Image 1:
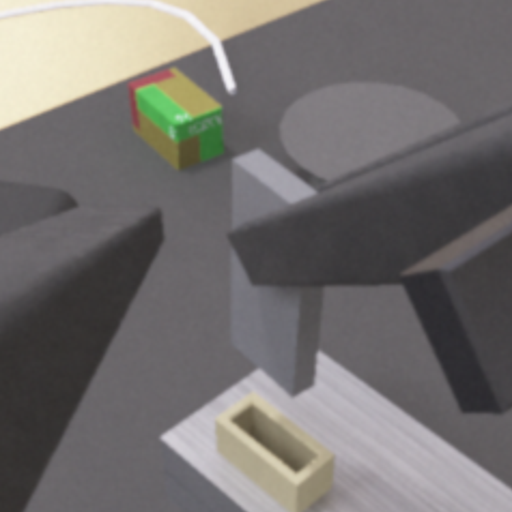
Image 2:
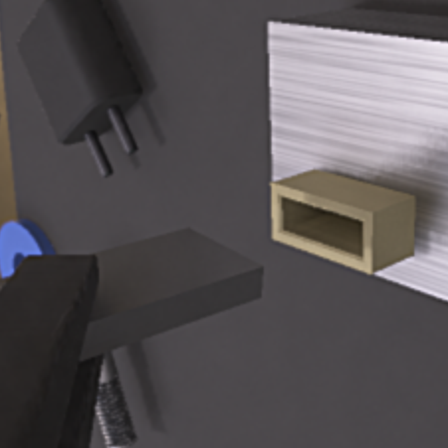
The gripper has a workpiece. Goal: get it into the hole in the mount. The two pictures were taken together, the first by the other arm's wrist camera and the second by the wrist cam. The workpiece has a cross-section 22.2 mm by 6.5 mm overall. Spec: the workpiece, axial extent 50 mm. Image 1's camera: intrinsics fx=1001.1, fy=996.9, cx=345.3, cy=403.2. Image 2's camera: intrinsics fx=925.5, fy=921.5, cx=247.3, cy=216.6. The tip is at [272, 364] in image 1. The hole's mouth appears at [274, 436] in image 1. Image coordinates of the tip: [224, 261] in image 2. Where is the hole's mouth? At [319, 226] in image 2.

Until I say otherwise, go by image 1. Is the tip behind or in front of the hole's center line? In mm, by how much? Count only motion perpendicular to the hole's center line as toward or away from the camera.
0 mm
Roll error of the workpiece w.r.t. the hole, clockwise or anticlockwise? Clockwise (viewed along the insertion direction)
Clockwise
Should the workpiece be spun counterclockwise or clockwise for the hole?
Counterclockwise
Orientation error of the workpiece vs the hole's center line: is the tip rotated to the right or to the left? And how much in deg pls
Left, 2 deg
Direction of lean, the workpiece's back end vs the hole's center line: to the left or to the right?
Right
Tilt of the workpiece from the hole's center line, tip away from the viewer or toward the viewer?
Toward
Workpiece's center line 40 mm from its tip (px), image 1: [279, 221]
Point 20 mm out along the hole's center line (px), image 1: [274, 382]
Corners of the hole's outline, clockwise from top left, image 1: [229, 418], [252, 402], [319, 454], [296, 472]
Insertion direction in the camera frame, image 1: [-0.06, 0.66, 0.75]
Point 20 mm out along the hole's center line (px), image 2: [248, 253]
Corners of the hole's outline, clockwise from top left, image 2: [279, 196], [362, 222], [361, 259], [280, 230]
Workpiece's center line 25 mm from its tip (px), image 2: [116, 294]
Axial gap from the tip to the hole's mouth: 26 mm
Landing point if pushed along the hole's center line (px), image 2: [317, 226]
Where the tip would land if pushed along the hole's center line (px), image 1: [271, 435]
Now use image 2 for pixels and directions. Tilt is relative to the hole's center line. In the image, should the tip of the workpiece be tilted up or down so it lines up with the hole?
up
